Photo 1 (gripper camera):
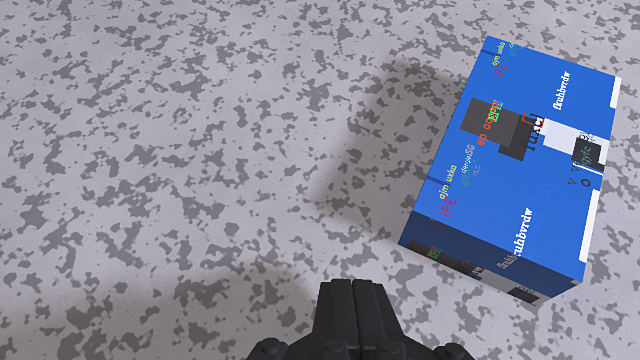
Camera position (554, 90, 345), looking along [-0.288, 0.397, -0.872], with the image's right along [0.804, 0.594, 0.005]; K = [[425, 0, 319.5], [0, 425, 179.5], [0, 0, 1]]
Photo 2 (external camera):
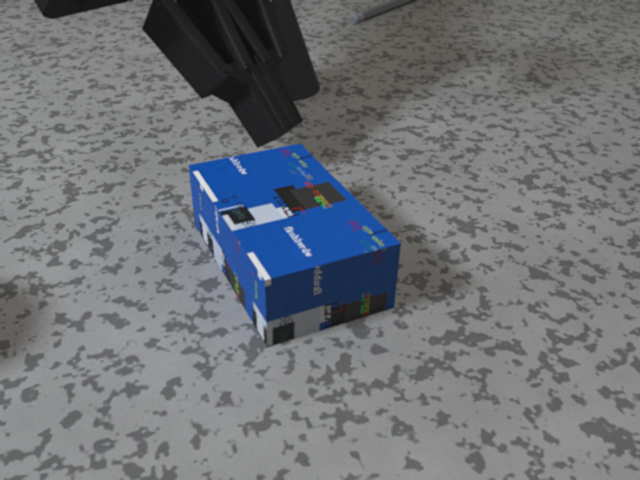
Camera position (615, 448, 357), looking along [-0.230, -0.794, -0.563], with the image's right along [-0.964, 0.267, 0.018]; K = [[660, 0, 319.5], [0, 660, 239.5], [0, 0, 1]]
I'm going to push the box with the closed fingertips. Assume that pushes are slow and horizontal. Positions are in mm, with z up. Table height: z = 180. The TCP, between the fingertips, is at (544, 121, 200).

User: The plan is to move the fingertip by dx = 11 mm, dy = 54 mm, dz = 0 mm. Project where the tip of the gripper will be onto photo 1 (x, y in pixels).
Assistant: (455, 213)

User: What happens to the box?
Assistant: It slides along with almost no turn.

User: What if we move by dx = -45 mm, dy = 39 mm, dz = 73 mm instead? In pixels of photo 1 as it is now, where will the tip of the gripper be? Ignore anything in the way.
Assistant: (310, 13)

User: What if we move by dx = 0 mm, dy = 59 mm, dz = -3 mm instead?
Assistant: (434, 191)

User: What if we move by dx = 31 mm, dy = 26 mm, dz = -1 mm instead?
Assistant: (470, 307)

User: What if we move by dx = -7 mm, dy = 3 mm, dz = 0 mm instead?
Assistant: (338, 295)
